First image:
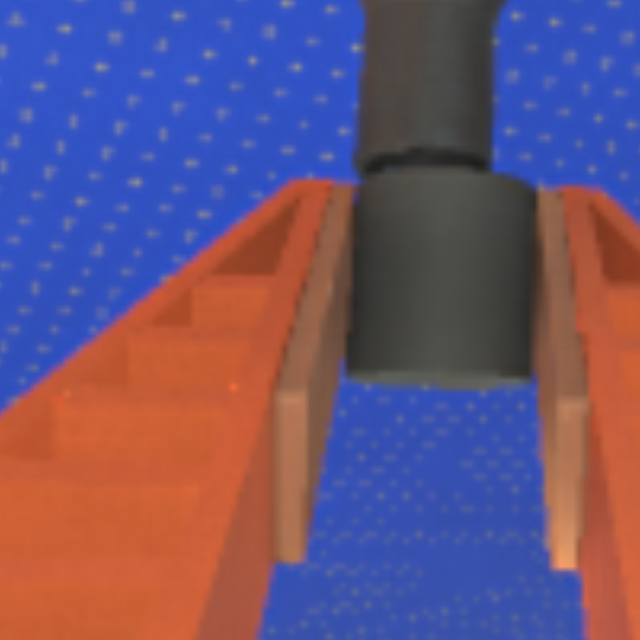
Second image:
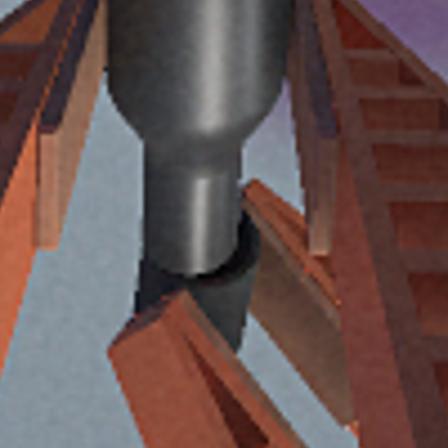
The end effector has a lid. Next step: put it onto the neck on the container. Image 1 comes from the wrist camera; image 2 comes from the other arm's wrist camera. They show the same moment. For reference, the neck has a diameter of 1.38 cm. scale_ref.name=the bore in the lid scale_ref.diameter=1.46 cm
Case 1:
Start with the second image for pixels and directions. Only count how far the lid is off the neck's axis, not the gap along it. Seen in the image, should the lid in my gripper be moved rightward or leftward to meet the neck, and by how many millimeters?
Leftward, 1.9 mm

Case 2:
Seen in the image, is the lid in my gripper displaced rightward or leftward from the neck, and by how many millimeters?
Rightward, 1.9 mm

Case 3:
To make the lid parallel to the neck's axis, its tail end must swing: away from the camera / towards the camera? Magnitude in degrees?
3° towards

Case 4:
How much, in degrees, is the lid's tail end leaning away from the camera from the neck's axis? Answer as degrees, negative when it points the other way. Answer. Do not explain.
3

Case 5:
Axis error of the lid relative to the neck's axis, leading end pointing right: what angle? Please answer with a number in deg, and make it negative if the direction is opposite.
6

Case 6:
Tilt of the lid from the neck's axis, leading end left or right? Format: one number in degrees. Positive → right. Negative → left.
6

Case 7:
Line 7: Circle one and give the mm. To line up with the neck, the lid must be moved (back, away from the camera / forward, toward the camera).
Forward, toward the camera, 1.8 mm
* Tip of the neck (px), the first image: (422, 172)
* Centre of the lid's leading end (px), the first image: (447, 186)
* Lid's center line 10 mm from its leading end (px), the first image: (442, 294)
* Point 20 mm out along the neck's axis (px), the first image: (411, 387)
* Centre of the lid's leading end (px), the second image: (202, 236)
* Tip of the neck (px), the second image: (189, 237)
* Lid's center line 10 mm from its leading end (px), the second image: (194, 288)
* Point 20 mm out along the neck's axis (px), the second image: (185, 347)
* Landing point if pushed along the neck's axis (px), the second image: (203, 227)
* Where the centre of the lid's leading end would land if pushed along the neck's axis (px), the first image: (448, 170)
